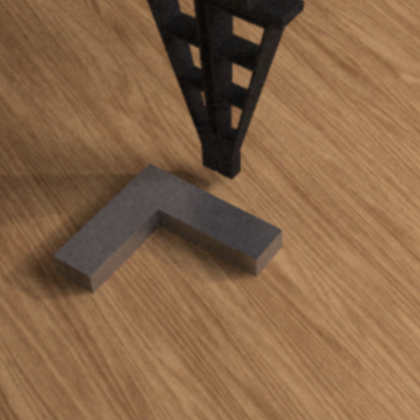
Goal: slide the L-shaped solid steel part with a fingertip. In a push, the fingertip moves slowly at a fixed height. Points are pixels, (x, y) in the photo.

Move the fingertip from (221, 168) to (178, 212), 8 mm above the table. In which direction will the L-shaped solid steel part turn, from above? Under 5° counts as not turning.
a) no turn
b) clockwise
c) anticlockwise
a
